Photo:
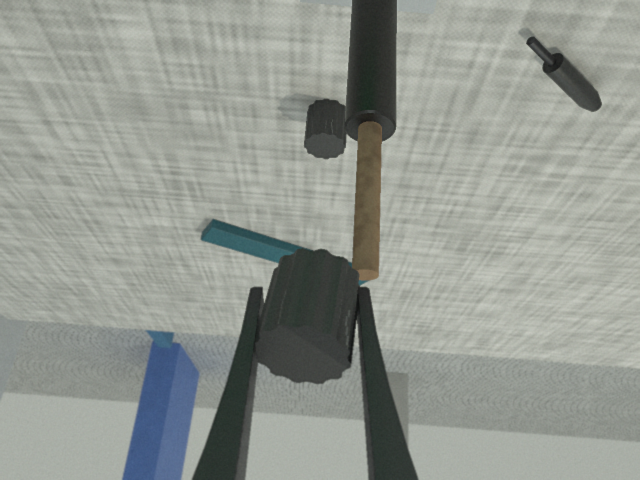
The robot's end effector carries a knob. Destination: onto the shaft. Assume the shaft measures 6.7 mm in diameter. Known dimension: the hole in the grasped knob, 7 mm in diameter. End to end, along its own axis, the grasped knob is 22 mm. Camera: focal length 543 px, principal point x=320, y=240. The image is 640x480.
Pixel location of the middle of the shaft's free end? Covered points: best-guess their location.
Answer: x=365, y=275
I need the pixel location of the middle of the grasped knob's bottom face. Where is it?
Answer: x=316, y=279
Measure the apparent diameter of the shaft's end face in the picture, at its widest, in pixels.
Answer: 28
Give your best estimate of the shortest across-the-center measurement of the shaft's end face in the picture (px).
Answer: 11
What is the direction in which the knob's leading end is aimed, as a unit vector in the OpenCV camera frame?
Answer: [0.14, -0.68, 0.72]
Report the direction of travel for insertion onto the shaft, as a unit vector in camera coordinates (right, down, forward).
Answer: [0.07, -0.88, 0.46]
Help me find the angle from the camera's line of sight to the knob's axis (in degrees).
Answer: 48
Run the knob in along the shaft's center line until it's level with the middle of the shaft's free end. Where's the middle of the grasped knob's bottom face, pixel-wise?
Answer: x=317, y=265
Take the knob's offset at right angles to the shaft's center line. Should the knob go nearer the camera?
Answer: No
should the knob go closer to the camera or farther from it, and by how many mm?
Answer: farther from the camera, 3.7 mm
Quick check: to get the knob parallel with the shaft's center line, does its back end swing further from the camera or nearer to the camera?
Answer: Further
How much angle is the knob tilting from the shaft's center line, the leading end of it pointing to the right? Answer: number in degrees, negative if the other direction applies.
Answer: 4
